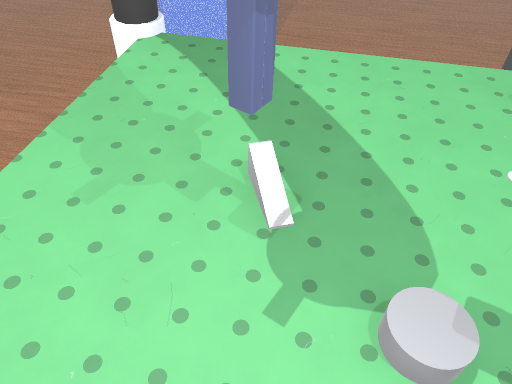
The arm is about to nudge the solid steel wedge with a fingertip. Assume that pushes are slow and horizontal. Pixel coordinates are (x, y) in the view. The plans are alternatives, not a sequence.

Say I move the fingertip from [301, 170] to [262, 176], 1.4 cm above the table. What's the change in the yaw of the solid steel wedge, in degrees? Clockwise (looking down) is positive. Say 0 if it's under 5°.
-32

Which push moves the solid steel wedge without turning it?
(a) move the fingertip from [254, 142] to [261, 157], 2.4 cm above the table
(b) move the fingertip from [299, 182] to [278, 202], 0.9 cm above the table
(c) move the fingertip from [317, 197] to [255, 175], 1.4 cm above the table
(a)
